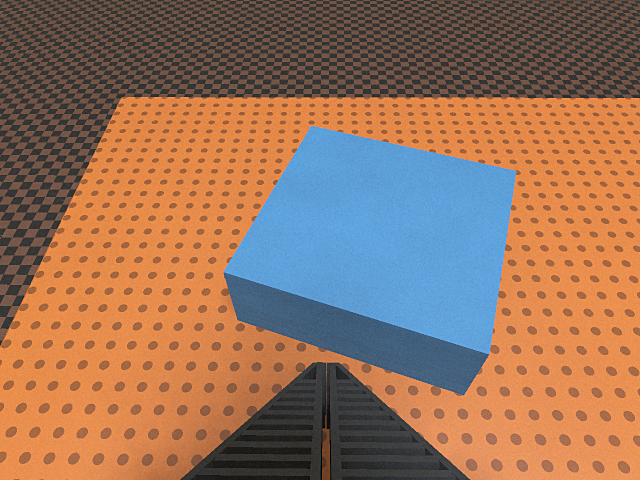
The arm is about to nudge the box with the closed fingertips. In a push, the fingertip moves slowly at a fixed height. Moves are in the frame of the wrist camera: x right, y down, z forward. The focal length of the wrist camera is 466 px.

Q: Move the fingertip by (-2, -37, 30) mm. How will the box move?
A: It slides, and turns clockwise by about 10° (seen from above).

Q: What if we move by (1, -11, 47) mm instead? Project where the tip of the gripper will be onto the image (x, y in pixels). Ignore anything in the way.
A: (328, 318)

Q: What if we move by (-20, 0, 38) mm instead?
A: (280, 347)

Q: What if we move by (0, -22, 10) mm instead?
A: (325, 306)

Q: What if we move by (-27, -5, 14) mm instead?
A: (256, 350)

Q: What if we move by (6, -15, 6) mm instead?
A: (341, 327)

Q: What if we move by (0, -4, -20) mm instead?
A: (326, 379)

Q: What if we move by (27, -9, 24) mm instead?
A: (392, 333)
